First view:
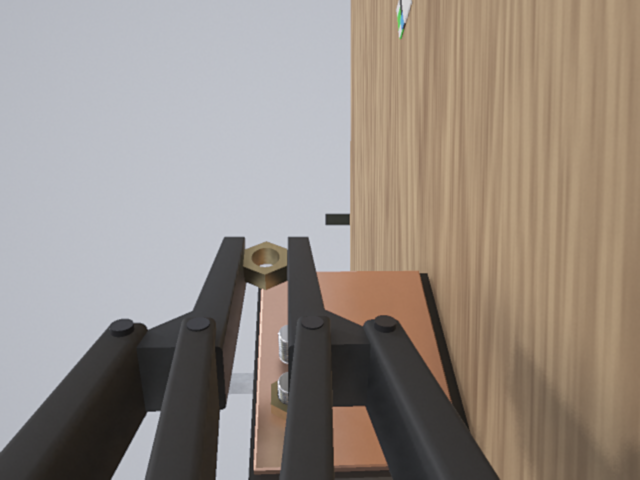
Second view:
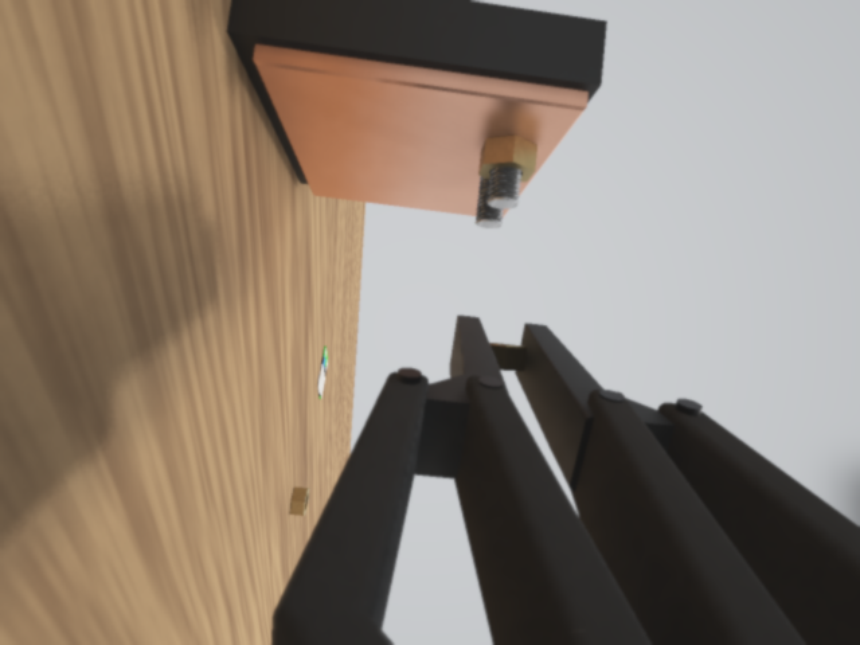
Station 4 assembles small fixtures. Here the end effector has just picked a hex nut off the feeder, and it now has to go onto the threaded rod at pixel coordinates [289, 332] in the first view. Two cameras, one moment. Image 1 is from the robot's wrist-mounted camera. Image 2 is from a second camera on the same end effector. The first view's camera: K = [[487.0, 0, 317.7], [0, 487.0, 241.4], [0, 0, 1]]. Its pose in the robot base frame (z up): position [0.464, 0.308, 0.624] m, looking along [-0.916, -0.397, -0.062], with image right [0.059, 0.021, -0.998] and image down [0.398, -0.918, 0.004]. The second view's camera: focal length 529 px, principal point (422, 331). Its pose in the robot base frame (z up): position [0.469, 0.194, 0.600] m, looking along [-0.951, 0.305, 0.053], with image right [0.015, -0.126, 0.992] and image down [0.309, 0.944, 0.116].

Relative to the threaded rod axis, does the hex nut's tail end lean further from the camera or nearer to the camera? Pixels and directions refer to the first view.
Further
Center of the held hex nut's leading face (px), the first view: (266, 273)
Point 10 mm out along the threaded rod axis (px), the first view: (289, 316)
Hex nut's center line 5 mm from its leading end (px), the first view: (265, 261)
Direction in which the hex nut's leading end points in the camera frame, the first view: [-0.02, 0.76, 0.65]
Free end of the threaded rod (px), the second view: (488, 224)
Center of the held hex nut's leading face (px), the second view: (501, 343)
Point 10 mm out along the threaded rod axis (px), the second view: (484, 259)
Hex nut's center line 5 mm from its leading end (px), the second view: (499, 361)
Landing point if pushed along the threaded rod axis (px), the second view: (513, 227)
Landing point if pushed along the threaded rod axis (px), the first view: (269, 335)
